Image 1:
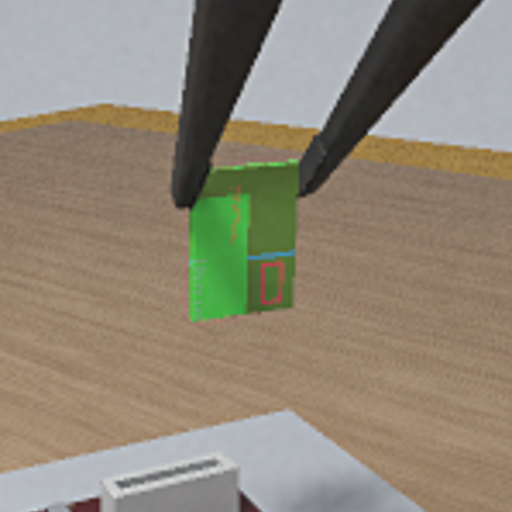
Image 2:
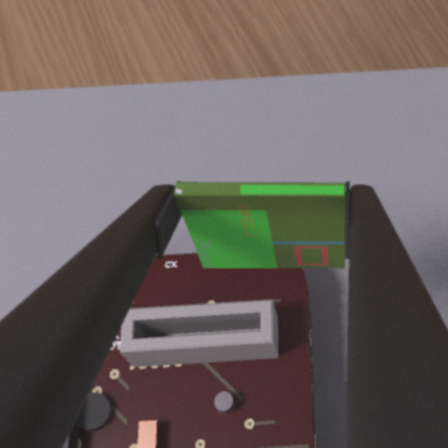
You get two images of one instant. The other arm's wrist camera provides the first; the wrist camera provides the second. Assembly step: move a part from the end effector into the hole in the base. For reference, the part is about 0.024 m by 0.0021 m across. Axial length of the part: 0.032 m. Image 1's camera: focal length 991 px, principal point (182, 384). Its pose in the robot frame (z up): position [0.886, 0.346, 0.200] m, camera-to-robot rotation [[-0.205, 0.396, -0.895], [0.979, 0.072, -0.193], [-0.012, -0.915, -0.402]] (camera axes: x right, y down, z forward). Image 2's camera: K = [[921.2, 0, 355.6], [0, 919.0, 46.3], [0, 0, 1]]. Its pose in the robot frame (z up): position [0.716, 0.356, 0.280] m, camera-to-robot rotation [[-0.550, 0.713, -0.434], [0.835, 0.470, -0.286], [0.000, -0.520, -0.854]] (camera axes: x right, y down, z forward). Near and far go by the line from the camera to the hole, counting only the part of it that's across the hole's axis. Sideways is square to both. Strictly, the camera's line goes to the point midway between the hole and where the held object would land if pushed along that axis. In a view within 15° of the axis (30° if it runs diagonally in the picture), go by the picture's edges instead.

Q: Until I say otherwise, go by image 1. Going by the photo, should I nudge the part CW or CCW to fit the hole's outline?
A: Nudge it 4° CCW.
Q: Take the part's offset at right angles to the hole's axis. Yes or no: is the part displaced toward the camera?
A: No
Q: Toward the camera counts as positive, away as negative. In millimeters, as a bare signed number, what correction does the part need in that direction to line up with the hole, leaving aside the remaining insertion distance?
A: 8.5
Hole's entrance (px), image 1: (170, 472)
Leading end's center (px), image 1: (242, 313)
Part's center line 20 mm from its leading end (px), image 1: (244, 223)
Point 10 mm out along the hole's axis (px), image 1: (169, 432)
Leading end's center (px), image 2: (274, 262)
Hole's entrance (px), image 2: (197, 325)
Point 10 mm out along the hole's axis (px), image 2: (189, 311)
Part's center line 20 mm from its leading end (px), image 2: (266, 219)
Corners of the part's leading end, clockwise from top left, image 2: (204, 256), (345, 256), (345, 268), (203, 268)
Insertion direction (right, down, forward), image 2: [0.00, 0.52, 0.85]
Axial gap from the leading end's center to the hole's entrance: 34.7 mm
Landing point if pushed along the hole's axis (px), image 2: (287, 316)
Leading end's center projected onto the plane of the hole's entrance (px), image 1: (240, 454)
